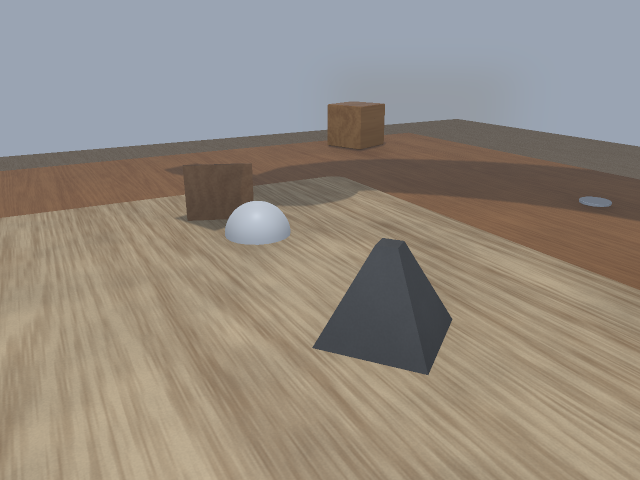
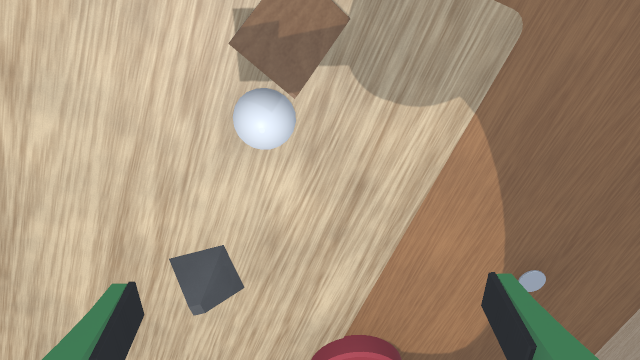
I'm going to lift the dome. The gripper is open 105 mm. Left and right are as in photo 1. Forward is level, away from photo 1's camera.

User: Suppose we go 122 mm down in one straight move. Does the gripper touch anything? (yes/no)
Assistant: no
